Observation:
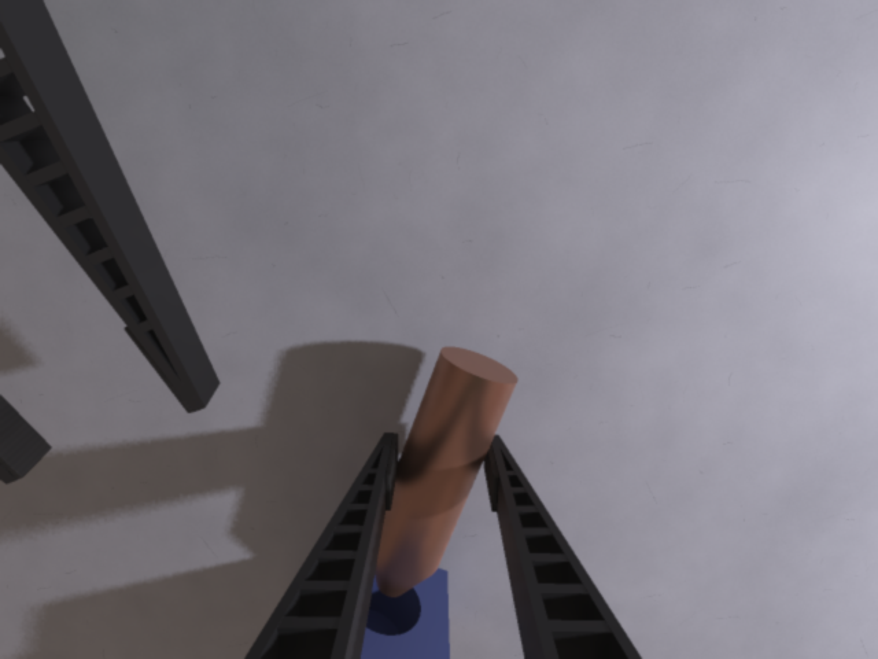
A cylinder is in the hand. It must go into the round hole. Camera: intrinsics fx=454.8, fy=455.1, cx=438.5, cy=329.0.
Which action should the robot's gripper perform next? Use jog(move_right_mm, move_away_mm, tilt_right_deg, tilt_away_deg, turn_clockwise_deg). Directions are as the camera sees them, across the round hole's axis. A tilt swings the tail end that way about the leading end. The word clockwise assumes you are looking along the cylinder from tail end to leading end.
jog(0.1, 0.4, 0, 0, 0)
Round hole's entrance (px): x=384, y=599
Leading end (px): x=390, y=584
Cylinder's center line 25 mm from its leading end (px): x=409, y=537
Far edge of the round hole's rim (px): x=395, y=573
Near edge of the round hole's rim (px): x=372, y=630
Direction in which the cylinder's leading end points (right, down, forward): [-0.34, 0.91, 0.23]
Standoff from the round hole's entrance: 8.6 mm
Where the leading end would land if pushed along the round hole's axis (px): x=384, y=600
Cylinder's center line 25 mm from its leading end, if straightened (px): x=409, y=537
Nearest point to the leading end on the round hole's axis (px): x=390, y=583
